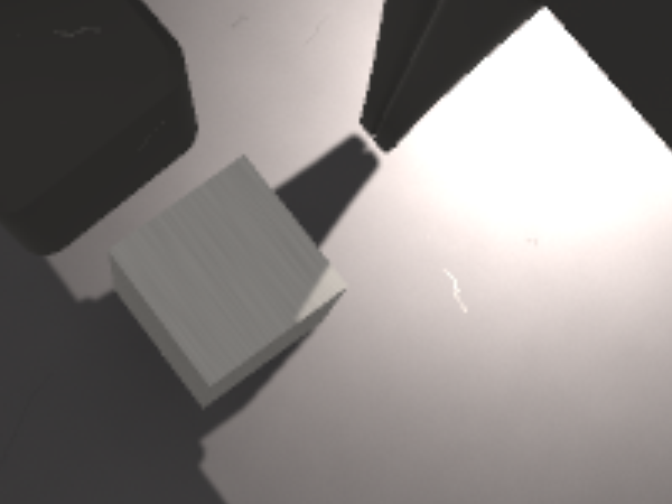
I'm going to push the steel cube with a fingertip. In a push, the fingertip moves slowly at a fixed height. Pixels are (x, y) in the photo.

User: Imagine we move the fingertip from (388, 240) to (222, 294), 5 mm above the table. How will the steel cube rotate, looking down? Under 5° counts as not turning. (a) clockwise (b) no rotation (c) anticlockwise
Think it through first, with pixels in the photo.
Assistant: In the photo, it goes mostly left.
The center of mass is at (222, 287). Projected to the push's height, it's at (219, 300).
The push's line passes through the center of mass.
Pushing left, through the center of mass, slides it with almost no turn.
Answer: b
